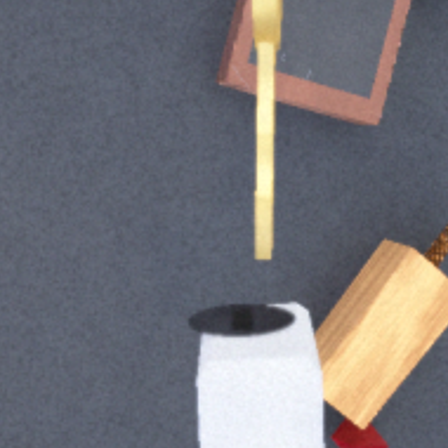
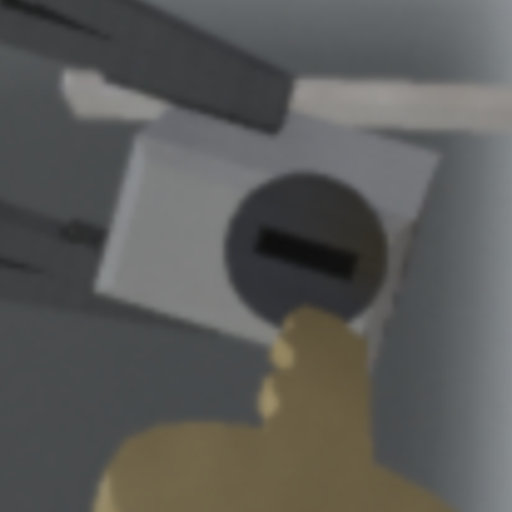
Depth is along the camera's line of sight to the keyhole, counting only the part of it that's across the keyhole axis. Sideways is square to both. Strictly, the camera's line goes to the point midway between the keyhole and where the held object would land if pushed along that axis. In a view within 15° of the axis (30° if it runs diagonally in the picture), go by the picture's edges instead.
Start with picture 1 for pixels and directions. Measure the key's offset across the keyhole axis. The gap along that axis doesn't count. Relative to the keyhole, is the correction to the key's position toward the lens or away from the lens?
Toward the lens
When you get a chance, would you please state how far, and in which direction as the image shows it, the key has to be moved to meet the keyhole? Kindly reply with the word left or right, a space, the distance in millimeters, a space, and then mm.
left 3.1 mm
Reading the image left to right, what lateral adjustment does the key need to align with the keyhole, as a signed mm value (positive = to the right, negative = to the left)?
-3.1 mm
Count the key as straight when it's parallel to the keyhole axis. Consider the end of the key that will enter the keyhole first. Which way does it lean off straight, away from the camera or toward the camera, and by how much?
Toward the camera, 8°
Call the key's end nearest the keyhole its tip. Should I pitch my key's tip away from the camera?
Yes.
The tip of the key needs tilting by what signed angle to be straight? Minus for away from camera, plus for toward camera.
-8°
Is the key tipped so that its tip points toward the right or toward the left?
Its tip points toward the left.
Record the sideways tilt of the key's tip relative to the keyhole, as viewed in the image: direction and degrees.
Left, 3°
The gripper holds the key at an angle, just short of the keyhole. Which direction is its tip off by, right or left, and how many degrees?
Left, 3 degrees
